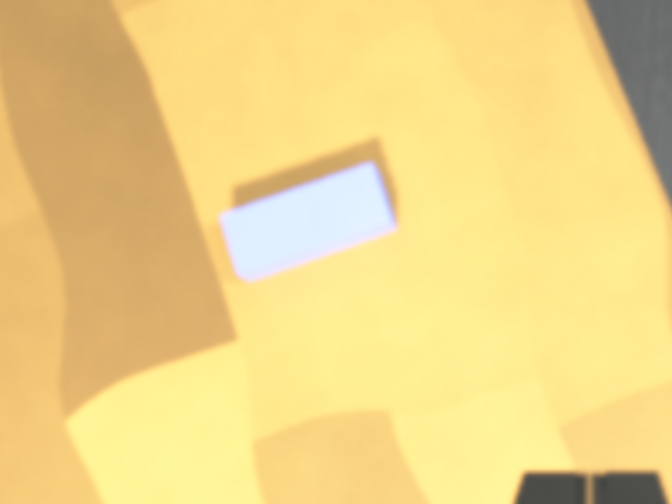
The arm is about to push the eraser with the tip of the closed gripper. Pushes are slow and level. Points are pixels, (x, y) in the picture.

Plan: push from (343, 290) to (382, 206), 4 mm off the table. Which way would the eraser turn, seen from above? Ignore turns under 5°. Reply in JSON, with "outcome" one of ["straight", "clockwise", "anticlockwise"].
{"outcome": "anticlockwise"}
